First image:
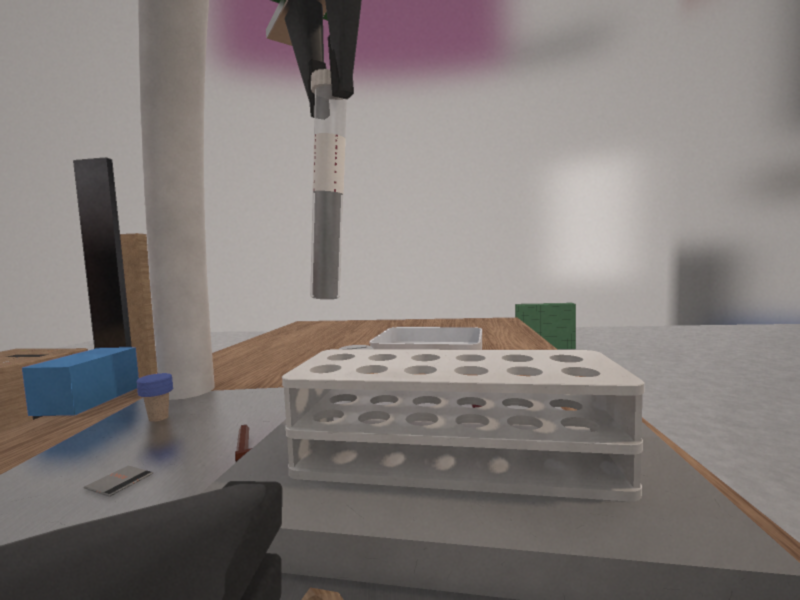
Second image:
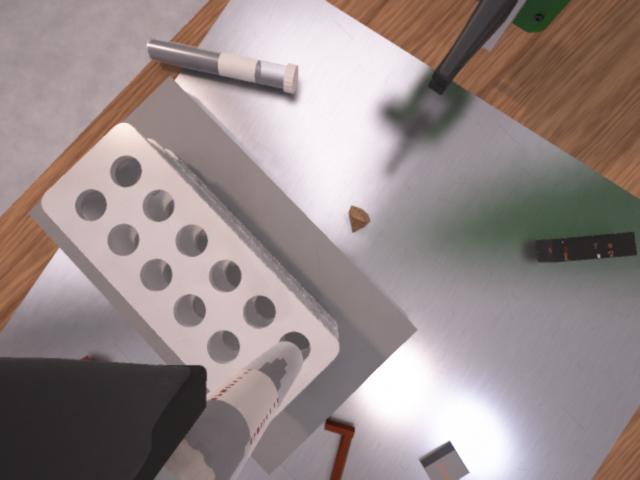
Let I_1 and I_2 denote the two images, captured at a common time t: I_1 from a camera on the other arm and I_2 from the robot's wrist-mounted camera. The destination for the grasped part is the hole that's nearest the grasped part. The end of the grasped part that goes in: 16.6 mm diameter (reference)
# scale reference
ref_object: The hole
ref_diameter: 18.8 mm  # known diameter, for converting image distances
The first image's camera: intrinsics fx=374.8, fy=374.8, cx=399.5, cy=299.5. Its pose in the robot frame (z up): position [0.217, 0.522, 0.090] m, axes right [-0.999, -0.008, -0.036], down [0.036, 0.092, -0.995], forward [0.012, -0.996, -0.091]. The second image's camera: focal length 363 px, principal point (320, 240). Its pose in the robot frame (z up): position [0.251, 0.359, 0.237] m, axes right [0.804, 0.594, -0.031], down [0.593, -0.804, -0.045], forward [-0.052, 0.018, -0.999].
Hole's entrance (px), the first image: (325, 368)
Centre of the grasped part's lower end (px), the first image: (325, 297)
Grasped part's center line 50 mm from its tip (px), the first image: (327, 207)
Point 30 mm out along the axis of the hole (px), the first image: (322, 318)
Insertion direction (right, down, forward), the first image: [0.04, 1.00, 0.09]
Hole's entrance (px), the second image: (293, 348)
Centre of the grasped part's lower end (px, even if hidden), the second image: (284, 360)
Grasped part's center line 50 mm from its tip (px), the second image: (256, 391)
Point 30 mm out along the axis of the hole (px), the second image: (287, 364)
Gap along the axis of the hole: 42.6 mm
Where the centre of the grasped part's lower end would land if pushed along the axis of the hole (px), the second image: (294, 338)
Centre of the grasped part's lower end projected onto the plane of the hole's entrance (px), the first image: (329, 370)
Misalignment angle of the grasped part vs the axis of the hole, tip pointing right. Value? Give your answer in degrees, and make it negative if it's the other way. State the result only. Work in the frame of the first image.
-5
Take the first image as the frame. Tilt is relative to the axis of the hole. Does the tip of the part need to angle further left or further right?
Further right
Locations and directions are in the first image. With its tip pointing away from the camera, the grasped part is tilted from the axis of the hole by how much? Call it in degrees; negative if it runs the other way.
3
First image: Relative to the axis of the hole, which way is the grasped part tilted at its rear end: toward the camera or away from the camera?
Toward
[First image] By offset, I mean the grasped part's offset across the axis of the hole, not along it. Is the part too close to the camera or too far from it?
Too close
